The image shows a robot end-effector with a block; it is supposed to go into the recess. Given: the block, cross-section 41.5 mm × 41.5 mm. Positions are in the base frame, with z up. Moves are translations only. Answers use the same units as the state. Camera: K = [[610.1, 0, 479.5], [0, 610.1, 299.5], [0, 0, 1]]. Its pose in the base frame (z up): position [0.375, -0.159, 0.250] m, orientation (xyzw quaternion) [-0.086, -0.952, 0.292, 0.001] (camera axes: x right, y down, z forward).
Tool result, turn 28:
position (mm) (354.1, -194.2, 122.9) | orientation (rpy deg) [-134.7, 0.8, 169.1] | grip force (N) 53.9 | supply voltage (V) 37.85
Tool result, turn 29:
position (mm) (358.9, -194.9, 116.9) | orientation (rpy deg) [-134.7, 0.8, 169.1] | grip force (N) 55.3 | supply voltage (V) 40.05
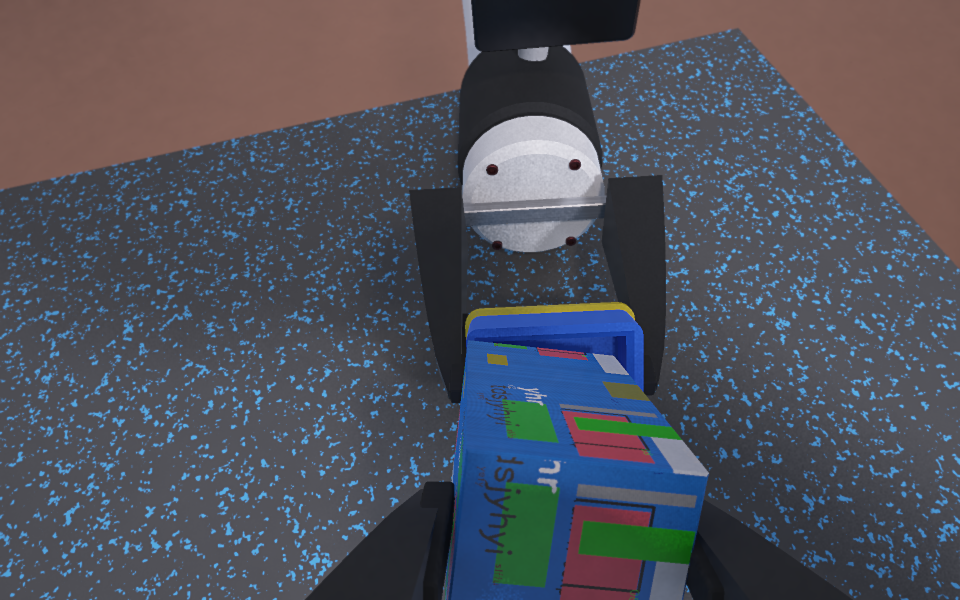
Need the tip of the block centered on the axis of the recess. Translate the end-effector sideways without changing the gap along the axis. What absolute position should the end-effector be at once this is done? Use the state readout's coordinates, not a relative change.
(351.2, -192.4, 115.7)
